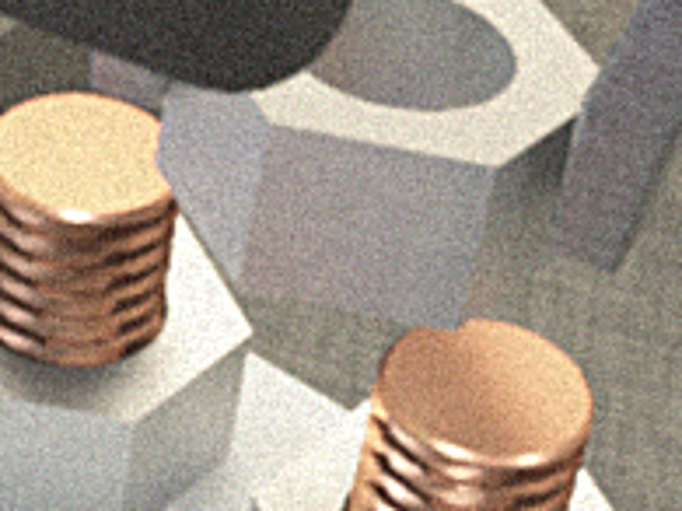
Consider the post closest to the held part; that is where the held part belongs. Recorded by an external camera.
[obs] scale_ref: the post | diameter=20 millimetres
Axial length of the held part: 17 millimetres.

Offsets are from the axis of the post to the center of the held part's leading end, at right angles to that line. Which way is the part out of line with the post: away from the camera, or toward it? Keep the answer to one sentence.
It is out of line away from the camera.
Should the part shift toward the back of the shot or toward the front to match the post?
Toward the front
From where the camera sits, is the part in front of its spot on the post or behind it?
behind
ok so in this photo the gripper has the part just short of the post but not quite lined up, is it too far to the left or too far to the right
too far to the left
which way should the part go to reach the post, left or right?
right
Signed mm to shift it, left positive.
-14 mm
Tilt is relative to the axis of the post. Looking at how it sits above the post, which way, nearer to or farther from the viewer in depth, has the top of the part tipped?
Away from the viewer
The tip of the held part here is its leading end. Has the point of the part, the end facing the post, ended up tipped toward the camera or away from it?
Toward the camera
